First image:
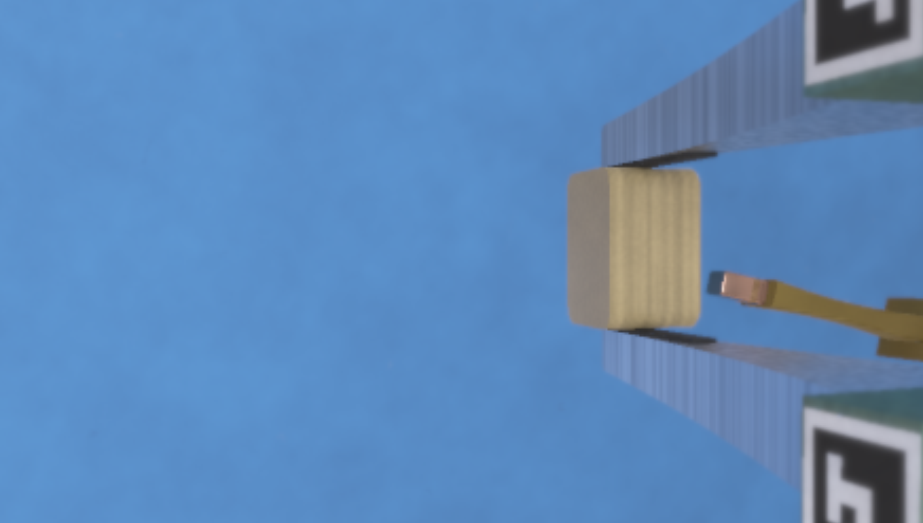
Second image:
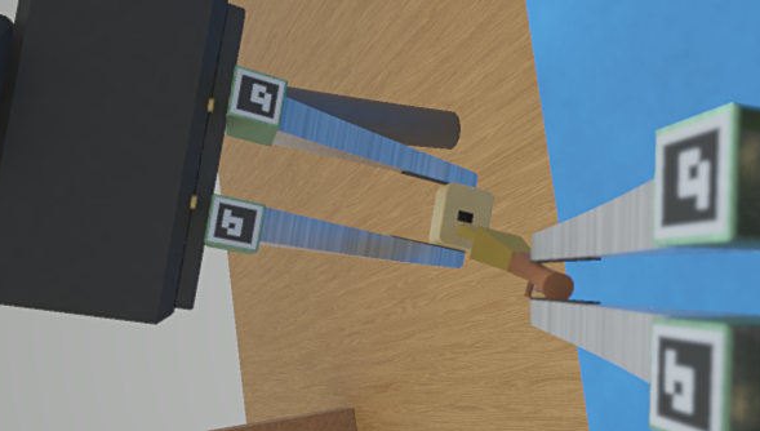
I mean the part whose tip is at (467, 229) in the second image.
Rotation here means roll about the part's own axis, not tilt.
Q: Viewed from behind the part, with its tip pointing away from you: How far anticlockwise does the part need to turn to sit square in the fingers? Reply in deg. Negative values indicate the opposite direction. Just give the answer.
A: 11
